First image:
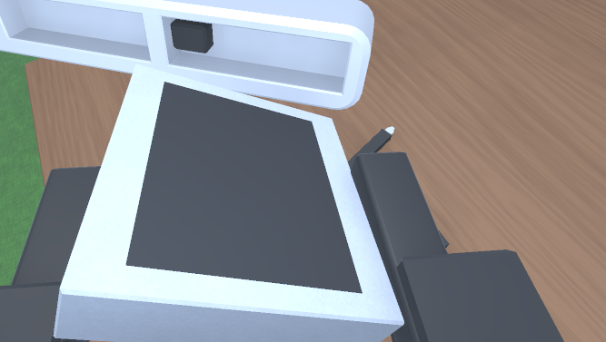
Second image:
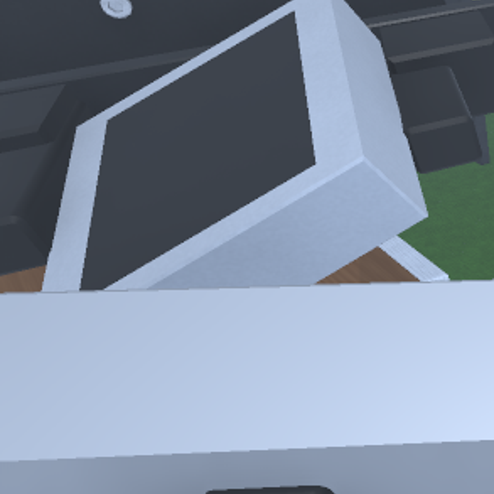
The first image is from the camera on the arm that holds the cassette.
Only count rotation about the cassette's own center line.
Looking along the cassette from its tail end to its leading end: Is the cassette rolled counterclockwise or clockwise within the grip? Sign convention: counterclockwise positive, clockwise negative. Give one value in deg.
-21

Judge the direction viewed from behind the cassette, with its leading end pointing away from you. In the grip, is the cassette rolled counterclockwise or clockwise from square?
Clockwise

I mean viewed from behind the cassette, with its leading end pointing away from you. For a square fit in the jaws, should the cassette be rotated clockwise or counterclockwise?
Counterclockwise

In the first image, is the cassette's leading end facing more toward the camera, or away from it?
Away
